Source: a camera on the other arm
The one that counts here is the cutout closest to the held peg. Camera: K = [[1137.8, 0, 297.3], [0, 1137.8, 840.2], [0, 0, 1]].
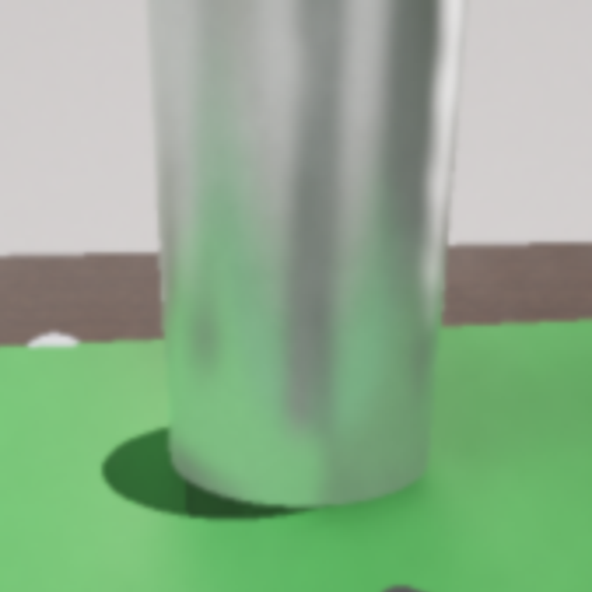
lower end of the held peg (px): (300, 453)
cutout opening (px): (234, 465)
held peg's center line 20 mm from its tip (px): (303, 227)
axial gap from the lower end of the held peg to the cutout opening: 0.9 mm
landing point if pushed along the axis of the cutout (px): (300, 462)
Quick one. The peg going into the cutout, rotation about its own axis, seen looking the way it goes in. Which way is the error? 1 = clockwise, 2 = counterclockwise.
2
